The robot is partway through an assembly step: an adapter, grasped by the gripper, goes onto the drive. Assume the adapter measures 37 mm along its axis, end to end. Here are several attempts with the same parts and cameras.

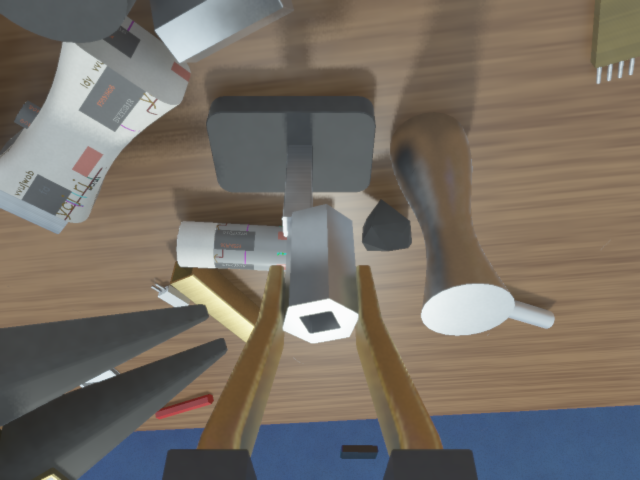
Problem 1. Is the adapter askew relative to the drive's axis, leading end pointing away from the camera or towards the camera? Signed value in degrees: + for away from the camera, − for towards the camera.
0

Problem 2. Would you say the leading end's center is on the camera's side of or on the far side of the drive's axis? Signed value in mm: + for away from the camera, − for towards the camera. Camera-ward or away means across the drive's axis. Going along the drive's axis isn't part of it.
-0.4

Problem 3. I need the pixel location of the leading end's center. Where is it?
(319, 227)

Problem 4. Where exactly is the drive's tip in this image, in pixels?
(297, 226)

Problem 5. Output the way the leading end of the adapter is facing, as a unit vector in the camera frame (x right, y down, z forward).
[-0.01, -0.74, 0.68]

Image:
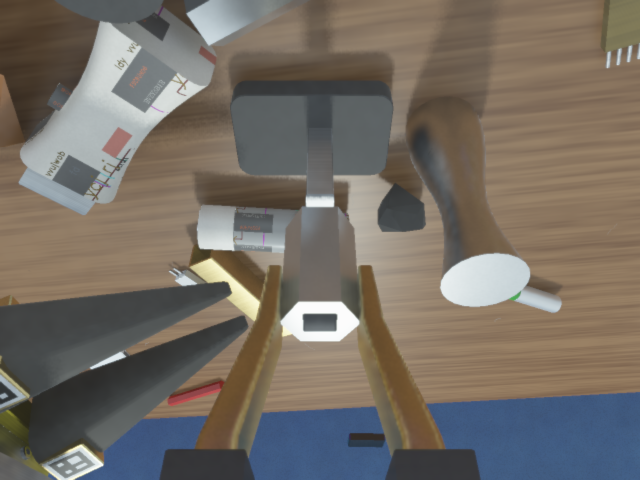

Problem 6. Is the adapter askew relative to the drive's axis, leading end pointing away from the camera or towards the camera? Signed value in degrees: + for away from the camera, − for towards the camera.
0

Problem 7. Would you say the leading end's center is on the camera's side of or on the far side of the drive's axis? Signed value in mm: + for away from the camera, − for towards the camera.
0.0

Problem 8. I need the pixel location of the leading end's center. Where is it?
(320, 227)

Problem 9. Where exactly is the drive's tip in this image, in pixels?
(320, 204)

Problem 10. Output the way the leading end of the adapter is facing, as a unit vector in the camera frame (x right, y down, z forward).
[0.00, -0.74, 0.67]

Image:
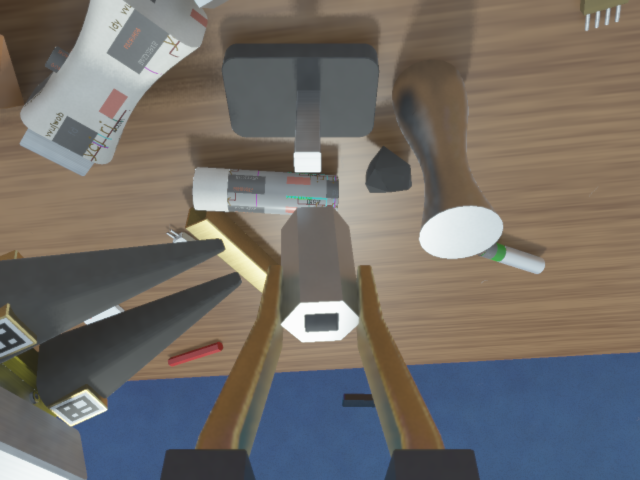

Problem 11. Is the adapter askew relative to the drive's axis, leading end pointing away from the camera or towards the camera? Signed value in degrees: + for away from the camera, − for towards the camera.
3

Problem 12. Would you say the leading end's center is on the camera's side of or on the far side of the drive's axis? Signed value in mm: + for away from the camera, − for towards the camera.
2.6

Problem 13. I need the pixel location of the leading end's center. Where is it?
(315, 227)

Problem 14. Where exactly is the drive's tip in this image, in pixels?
(307, 162)

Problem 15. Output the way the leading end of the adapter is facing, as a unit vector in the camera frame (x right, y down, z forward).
[-0.06, -0.74, 0.67]

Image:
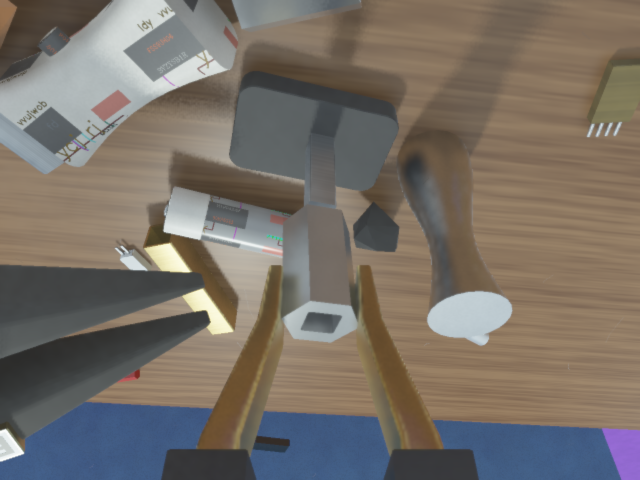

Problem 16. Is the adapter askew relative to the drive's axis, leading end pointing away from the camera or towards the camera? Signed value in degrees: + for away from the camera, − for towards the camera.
0

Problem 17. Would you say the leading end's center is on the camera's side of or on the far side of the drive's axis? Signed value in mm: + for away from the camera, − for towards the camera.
-0.8

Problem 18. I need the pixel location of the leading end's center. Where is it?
(316, 227)

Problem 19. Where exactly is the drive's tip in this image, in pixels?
(319, 212)

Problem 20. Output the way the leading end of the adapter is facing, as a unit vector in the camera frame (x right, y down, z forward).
[-0.04, -0.75, 0.66]
